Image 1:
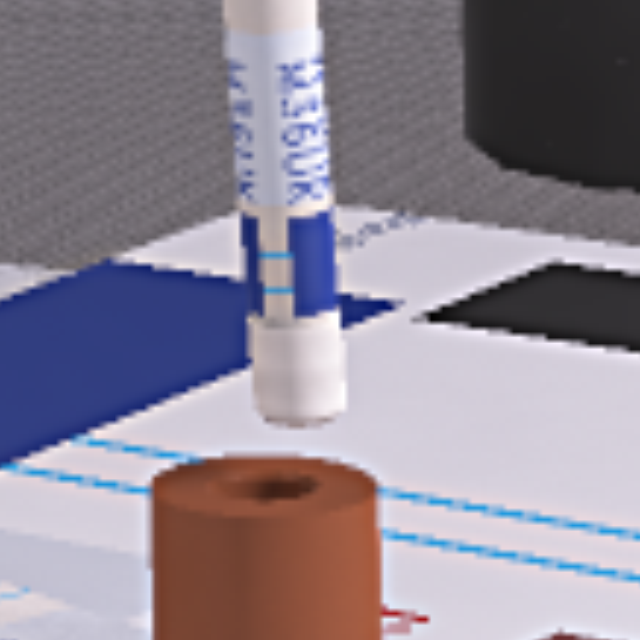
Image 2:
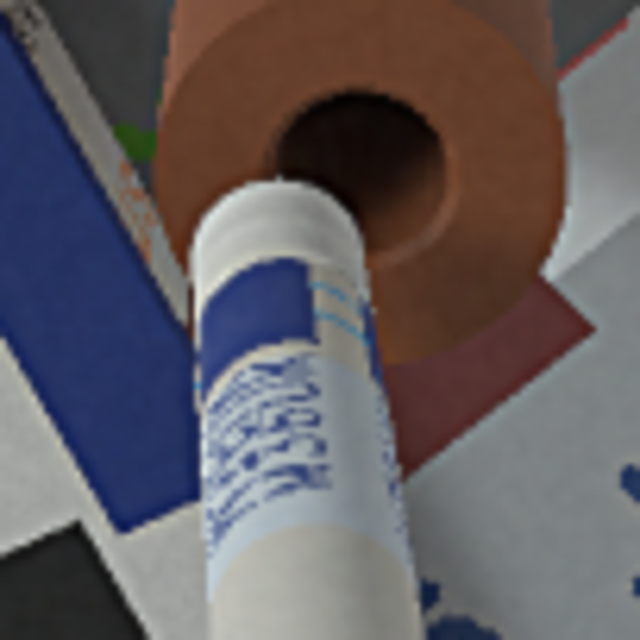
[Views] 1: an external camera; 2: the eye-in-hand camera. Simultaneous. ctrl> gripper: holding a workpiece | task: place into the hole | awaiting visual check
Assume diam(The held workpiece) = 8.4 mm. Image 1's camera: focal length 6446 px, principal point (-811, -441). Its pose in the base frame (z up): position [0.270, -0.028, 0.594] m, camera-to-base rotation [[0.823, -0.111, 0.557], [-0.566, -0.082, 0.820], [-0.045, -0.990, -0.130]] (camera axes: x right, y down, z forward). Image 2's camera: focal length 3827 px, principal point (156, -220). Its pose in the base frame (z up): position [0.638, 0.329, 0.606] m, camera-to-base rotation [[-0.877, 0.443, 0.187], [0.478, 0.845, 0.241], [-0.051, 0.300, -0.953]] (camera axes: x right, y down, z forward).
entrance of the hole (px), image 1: (263, 485)
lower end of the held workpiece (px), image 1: (301, 416)
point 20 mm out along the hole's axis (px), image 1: (258, 274)
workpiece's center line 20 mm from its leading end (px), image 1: (285, 208)
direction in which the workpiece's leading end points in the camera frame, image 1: [0.10, 0.98, 0.17]
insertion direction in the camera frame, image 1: [0.05, 0.99, 0.13]
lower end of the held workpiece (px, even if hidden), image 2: (276, 252)
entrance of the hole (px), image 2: (360, 178)
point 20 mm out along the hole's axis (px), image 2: (360, 353)
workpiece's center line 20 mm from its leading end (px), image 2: (294, 427)
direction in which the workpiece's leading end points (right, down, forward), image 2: [-0.01, -0.27, 0.96]
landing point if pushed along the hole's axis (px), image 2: (278, 204)
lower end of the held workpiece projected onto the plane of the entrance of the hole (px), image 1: (302, 477)
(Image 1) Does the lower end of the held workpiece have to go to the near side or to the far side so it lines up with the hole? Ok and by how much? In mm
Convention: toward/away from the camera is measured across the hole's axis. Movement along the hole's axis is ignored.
2.5 mm to the near side
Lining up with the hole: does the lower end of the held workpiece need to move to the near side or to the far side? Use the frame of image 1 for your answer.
near side
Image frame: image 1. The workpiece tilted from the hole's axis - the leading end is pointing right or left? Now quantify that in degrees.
3° right
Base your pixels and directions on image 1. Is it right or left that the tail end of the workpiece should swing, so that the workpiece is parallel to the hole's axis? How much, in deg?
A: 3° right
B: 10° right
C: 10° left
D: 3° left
A
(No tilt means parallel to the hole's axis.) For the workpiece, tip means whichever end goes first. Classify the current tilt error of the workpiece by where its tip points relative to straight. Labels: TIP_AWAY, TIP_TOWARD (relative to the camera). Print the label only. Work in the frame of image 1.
TIP_AWAY
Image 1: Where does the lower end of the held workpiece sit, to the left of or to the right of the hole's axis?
right
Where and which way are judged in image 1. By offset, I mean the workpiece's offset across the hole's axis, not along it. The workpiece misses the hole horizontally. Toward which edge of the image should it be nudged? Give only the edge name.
left
